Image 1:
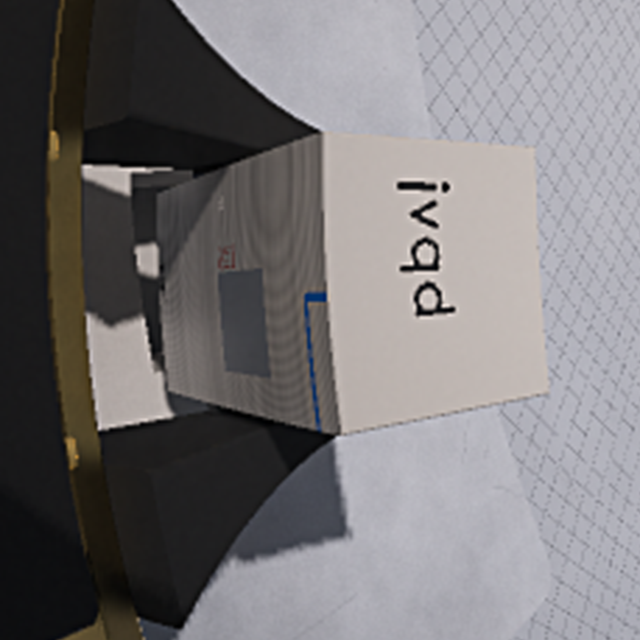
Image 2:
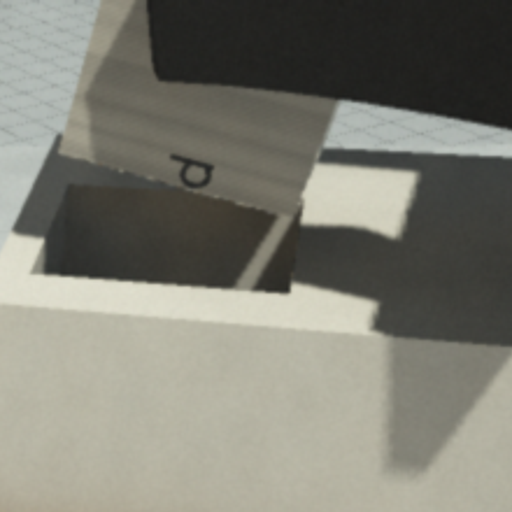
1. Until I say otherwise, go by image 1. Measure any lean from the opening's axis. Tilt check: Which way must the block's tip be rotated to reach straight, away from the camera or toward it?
The tip must be rotated 11° toward the camera.
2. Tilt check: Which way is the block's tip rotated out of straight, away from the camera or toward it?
The tip is rotated 11° away from the camera.
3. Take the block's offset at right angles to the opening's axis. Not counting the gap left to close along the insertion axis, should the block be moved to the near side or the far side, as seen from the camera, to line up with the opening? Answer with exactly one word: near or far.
far
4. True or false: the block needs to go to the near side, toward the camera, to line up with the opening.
False
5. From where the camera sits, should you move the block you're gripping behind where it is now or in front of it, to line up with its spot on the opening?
Behind
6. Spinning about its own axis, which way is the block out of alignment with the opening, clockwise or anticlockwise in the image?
It's out clockwise.
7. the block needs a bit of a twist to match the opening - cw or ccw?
ccw
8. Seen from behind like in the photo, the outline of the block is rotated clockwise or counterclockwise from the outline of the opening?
clockwise
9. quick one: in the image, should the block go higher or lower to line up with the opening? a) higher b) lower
a
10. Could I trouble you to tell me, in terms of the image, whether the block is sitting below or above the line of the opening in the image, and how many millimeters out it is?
Below, 5.5 mm
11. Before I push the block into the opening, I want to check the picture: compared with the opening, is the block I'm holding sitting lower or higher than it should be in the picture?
lower
